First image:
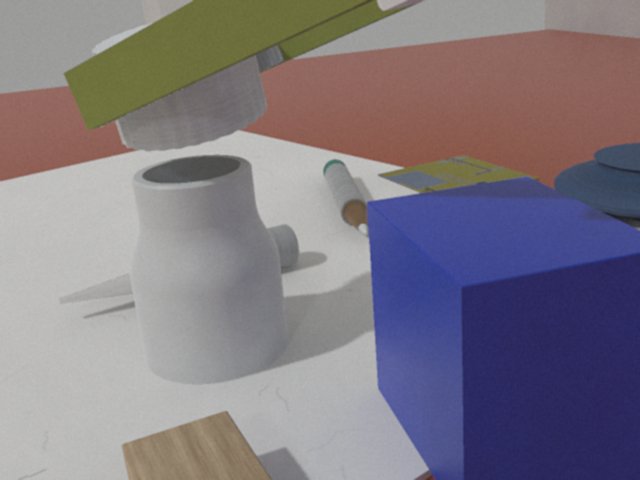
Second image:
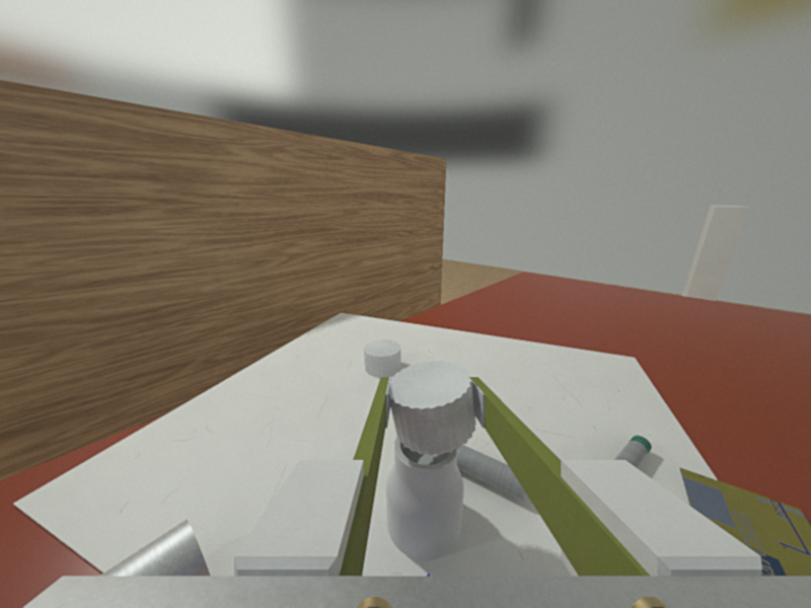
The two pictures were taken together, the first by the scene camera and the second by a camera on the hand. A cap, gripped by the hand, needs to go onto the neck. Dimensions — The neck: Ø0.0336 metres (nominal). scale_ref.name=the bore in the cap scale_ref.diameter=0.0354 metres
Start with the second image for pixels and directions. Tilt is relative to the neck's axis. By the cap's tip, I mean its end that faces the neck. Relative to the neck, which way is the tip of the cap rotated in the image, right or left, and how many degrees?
Right, 10 degrees

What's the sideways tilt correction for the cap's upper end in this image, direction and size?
Right, 10°

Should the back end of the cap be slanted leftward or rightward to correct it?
It should be slanted rightward.

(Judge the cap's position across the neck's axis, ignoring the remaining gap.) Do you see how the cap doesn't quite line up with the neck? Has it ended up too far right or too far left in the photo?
It's ended up too far right.

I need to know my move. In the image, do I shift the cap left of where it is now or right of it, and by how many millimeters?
Left of it, 4.7 mm

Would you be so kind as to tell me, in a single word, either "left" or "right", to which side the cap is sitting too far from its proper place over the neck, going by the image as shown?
right

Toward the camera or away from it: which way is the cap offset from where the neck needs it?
Away
